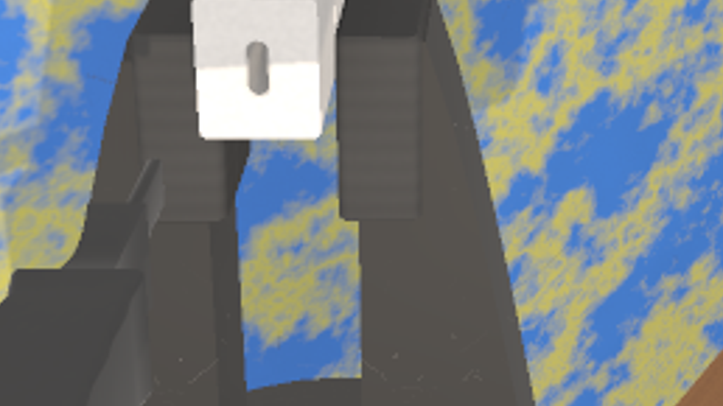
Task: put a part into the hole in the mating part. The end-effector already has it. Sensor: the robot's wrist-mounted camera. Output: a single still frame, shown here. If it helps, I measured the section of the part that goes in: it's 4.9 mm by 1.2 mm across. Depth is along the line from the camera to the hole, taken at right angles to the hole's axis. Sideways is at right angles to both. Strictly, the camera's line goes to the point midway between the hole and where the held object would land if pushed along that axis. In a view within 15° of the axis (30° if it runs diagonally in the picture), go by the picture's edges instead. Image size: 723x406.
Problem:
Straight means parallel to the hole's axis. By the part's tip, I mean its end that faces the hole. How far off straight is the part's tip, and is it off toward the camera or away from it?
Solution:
2.5°, away from the camera

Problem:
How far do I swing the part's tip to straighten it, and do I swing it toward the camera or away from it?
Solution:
2.5°, toward the camera

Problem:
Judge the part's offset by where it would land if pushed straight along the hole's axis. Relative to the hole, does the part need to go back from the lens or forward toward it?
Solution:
Forward toward the lens, 4.3 mm.

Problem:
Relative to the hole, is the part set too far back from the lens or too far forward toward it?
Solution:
Too far back from the lens, 4.3 mm.

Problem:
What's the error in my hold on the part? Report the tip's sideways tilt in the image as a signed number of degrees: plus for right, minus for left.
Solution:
1.6°

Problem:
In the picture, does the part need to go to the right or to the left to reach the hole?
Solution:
It needs to go to the right.

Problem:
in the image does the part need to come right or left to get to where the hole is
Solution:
right

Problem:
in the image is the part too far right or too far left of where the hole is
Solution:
too far left
